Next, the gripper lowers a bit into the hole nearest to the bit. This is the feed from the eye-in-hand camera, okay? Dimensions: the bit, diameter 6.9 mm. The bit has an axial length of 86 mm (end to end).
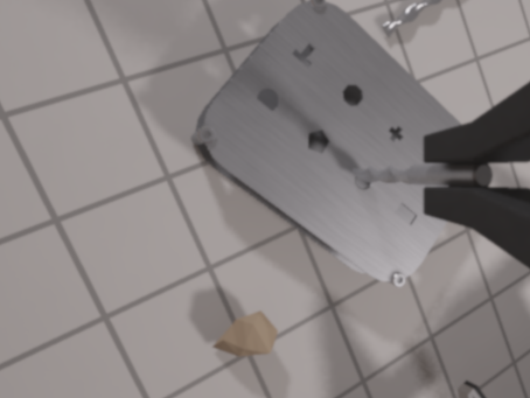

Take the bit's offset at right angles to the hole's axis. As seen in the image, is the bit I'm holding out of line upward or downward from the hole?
upward
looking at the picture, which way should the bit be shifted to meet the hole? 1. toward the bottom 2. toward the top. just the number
1
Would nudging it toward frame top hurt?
Yes
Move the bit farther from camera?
Yes
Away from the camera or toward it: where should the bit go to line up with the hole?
Away from it
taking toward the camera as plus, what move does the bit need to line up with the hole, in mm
-2.8 mm
